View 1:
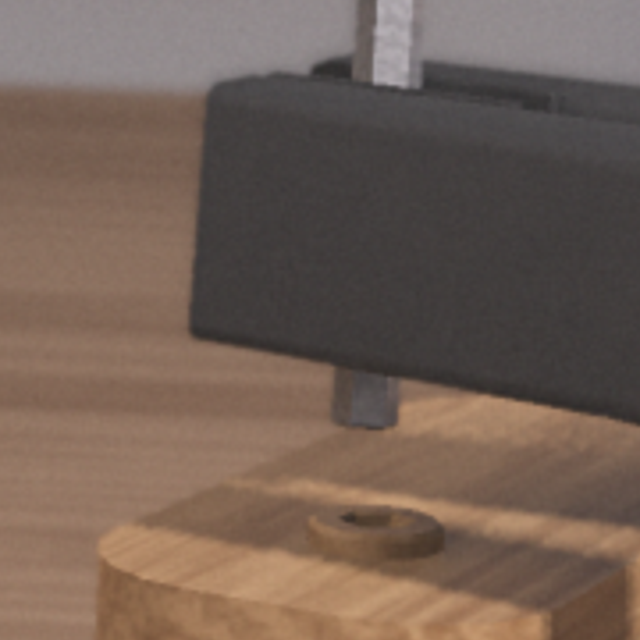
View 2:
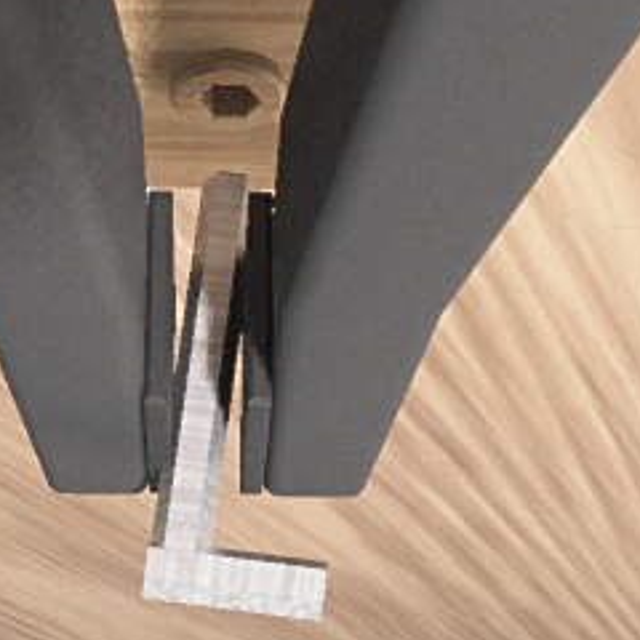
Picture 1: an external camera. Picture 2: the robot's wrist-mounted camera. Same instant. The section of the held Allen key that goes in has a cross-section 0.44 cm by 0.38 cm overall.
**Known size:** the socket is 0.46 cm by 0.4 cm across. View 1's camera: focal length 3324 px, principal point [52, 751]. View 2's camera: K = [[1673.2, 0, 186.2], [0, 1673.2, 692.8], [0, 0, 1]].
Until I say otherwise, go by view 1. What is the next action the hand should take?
Swing the held Allen key's back end 8° toward the camera, pivoting on its leading end. Move the held Allen key 1 mm right. Then slide it straight in.
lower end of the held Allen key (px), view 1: [363, 426]
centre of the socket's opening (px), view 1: [376, 519]
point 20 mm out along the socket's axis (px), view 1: [397, 209]
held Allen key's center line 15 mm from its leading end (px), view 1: [379, 189]
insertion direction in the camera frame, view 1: [-0.03, 0.95, 0.32]
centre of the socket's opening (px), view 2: [228, 102]
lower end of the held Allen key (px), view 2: [232, 182]
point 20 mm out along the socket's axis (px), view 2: [225, 350]
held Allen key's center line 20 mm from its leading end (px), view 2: [196, 437]
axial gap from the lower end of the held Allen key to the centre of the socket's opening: 6 mm
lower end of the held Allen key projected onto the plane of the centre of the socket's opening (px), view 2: [233, 110]
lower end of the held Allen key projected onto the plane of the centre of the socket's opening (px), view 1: [357, 518]
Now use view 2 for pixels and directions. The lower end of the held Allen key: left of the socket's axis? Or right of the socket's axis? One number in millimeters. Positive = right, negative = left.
0
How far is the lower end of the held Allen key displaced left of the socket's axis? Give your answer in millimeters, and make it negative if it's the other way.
0
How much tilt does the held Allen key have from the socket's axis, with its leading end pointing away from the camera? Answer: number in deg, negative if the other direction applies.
-3
